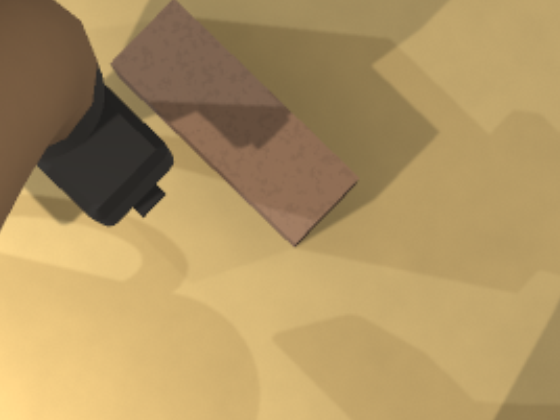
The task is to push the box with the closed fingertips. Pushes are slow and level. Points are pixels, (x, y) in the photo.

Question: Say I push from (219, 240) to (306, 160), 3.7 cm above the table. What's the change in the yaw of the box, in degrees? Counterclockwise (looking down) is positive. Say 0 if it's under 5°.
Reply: 29
